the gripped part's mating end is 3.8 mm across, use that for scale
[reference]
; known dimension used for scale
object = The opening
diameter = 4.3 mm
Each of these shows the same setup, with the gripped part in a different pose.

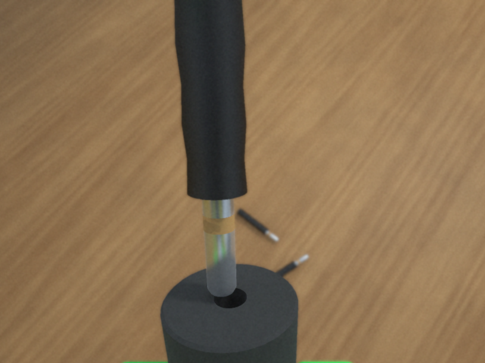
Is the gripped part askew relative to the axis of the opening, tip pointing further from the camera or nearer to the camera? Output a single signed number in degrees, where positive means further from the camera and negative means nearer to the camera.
-3

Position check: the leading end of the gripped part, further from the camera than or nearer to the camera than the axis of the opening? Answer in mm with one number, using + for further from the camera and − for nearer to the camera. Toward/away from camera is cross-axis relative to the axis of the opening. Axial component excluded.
+0.6

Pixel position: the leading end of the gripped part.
(222, 289)

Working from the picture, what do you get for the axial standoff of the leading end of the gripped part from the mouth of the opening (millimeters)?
0.9 mm

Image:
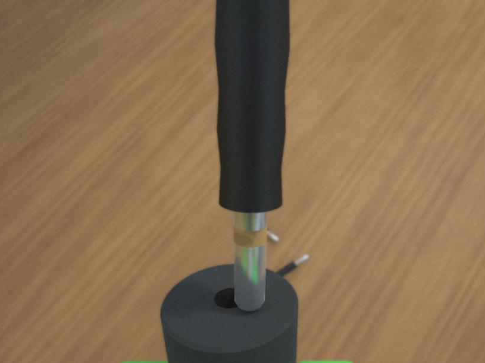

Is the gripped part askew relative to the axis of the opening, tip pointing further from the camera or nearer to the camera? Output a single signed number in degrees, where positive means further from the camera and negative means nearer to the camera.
-1

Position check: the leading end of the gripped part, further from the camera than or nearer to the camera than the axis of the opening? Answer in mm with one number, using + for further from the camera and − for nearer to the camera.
-2.0

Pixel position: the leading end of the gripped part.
(249, 303)

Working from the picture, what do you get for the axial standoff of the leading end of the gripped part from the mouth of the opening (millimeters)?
0.5 mm

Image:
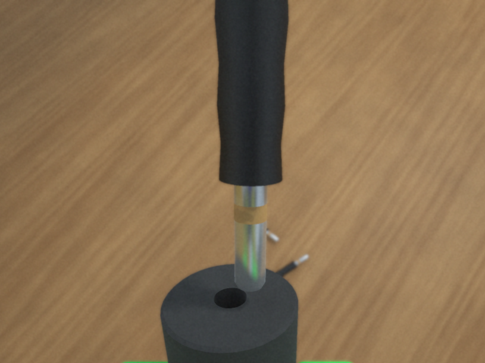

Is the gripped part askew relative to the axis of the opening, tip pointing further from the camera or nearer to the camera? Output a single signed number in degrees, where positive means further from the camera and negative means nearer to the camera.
-4

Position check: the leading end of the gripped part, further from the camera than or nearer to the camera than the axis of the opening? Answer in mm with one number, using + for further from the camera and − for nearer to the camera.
-1.5

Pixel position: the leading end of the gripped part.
(250, 284)

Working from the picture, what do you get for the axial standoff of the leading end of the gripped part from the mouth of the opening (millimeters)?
2.8 mm

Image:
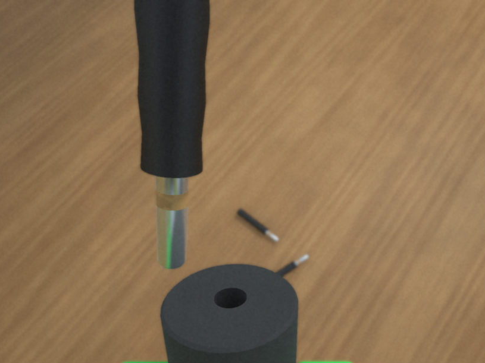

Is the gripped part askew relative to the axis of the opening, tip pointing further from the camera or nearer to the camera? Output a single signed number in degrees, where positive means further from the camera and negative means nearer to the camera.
+5

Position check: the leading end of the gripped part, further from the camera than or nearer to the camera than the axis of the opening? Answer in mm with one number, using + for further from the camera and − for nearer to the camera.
+4.7

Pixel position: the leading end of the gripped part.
(171, 262)

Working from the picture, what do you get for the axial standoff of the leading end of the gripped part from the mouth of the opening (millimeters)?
3.6 mm

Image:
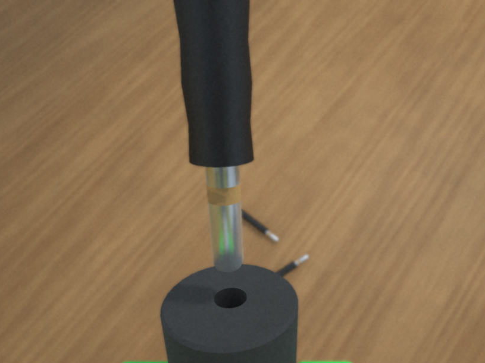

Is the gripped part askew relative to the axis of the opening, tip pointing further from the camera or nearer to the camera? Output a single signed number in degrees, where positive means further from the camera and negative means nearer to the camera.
0

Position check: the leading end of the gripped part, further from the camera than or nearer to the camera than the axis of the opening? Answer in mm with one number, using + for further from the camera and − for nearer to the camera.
0.0

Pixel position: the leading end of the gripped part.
(228, 265)

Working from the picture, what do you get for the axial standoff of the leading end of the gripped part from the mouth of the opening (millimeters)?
4.9 mm

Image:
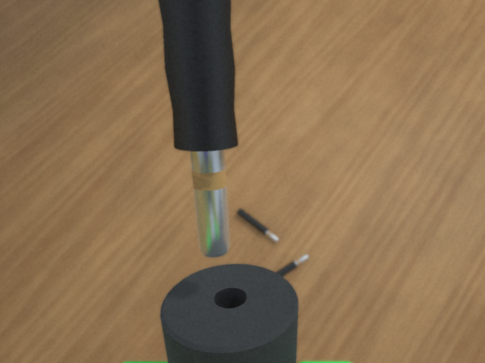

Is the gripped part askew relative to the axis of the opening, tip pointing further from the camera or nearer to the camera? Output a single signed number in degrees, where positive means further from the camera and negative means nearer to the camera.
0

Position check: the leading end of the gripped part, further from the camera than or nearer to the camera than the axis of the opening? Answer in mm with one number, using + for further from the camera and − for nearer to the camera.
+1.4

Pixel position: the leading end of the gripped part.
(215, 251)

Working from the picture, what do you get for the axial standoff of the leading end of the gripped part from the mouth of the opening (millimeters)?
6.2 mm
